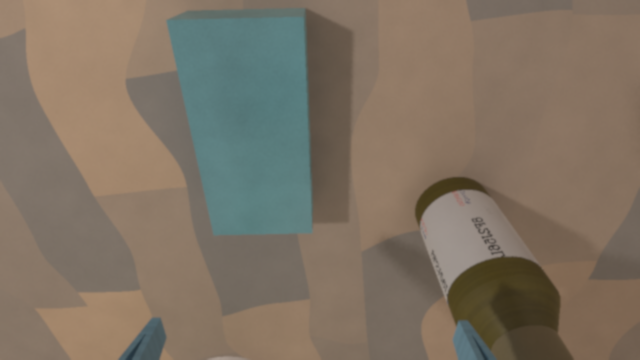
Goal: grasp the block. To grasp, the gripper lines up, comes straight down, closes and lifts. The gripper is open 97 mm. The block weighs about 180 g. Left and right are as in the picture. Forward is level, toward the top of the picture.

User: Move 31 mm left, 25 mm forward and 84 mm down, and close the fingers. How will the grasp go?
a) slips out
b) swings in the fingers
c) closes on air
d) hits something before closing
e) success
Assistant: c
